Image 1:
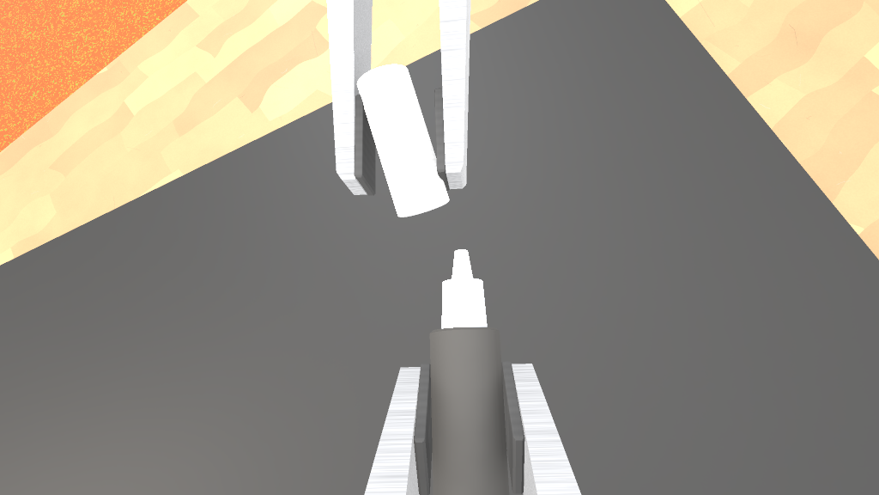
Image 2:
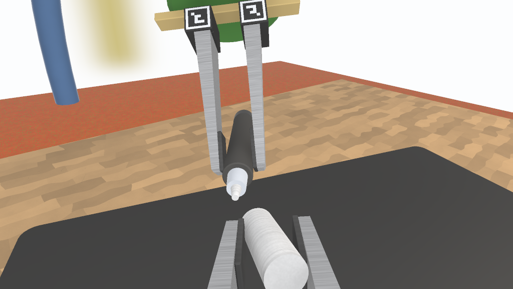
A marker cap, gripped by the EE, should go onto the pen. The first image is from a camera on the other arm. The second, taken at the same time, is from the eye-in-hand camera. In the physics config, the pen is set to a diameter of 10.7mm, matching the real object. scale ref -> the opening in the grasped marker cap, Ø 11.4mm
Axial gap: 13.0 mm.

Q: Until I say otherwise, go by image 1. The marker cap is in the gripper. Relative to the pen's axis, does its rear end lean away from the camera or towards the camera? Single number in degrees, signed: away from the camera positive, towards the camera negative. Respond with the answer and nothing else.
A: -12.3

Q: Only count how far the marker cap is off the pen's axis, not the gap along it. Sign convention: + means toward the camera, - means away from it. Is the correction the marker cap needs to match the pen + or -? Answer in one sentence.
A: The correction is +.

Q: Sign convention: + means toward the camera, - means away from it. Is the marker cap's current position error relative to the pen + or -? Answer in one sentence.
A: The error is -.
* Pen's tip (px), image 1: (461, 251)
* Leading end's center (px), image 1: (424, 209)
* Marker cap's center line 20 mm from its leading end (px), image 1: (401, 137)
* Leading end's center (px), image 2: (256, 223)
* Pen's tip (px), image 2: (235, 197)
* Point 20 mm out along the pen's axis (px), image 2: (231, 227)
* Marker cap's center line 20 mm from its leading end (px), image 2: (270, 247)
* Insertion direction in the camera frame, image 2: [0.00, -0.40, 0.92]
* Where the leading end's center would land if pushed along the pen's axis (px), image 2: (256, 205)
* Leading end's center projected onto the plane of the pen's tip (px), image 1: (424, 257)

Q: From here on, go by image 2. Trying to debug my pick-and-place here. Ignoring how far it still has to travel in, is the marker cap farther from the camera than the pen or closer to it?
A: Farther

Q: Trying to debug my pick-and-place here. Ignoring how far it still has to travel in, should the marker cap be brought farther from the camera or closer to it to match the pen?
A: Closer
